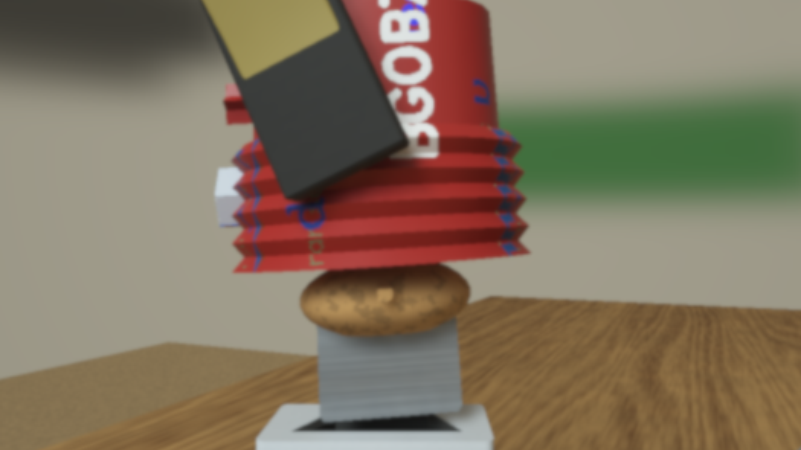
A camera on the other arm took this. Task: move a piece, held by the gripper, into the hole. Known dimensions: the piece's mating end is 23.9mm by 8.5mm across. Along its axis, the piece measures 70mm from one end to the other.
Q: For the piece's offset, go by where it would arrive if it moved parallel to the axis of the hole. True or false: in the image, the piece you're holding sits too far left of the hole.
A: False
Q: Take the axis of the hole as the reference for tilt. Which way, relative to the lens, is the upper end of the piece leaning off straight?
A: Away from the lens
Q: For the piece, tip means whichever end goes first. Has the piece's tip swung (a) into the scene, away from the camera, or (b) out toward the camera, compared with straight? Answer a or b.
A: b
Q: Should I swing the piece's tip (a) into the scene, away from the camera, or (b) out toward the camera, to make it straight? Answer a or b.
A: a
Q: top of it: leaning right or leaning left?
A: left
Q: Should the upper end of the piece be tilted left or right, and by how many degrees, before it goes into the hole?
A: Right, 3 degrees
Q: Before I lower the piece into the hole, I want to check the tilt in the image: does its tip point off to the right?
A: Yes
